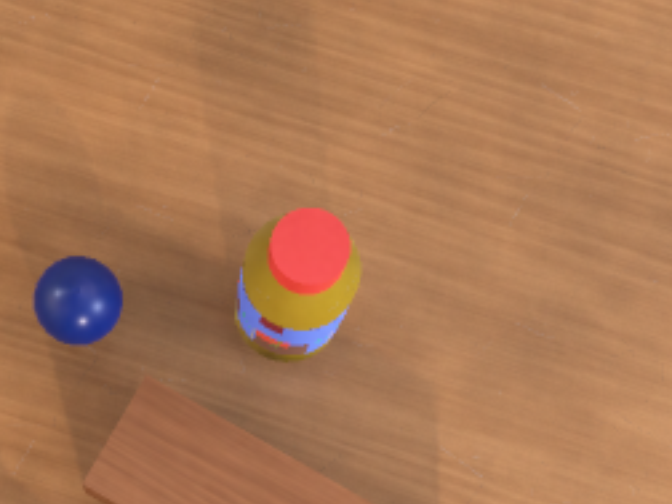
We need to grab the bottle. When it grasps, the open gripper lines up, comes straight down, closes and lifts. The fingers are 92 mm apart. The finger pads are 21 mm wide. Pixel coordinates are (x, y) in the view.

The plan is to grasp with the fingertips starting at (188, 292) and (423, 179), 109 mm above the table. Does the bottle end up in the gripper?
No
